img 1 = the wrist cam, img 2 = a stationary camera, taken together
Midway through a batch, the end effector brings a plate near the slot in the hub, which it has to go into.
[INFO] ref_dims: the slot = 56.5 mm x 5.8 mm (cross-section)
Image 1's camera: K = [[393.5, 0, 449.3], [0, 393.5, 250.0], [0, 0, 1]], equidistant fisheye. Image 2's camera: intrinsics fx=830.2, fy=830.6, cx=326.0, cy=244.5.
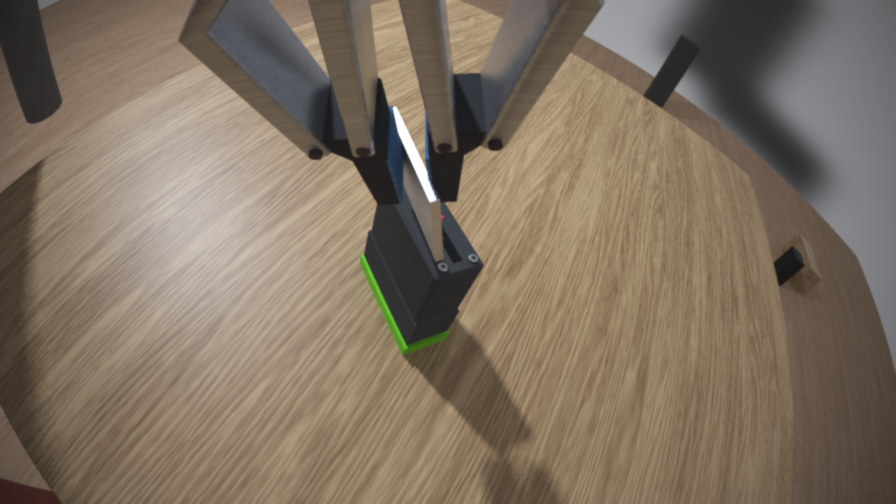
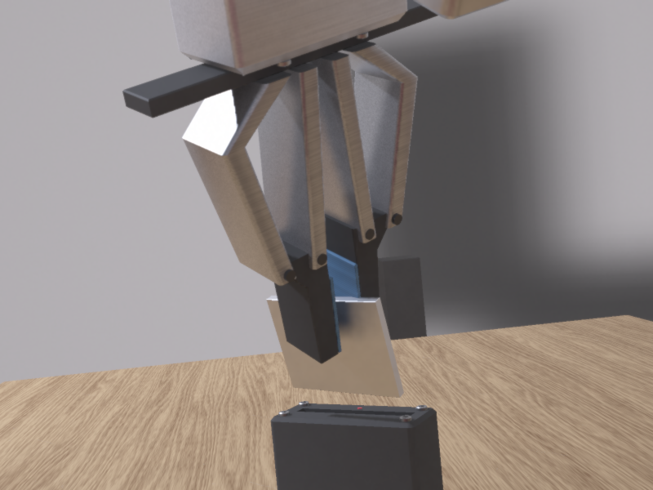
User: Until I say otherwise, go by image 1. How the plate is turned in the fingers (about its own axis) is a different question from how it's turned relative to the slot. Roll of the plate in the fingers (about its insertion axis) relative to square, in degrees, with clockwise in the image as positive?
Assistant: -19°

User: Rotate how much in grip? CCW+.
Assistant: -19°

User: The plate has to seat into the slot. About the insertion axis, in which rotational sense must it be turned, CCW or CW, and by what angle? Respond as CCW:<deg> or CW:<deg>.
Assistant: CCW:6

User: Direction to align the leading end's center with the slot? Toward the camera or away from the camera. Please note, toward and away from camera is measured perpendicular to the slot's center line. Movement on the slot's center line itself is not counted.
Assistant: away

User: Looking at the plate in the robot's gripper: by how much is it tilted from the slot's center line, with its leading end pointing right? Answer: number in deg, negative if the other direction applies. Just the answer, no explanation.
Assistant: 14

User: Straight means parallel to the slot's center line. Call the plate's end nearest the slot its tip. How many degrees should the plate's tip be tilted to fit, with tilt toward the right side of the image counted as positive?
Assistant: -14°

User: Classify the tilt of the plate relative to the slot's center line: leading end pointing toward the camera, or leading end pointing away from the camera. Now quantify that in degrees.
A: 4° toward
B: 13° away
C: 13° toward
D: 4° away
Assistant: B

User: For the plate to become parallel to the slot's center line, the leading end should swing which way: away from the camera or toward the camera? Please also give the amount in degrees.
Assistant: toward, 13°
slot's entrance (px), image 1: (432, 219)
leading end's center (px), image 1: (419, 213)
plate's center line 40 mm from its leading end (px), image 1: (411, 155)
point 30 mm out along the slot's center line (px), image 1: (448, 177)
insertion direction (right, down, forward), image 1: [-0.28, 0.60, 0.75]
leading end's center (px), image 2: (346, 390)
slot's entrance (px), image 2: (354, 412)
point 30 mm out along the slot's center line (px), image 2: (347, 345)
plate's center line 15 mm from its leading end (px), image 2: (337, 360)
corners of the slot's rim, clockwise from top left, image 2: (296, 411), (303, 408), (415, 412), (409, 416)
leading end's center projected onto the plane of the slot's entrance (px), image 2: (349, 420)
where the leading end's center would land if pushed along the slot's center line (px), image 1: (413, 230)
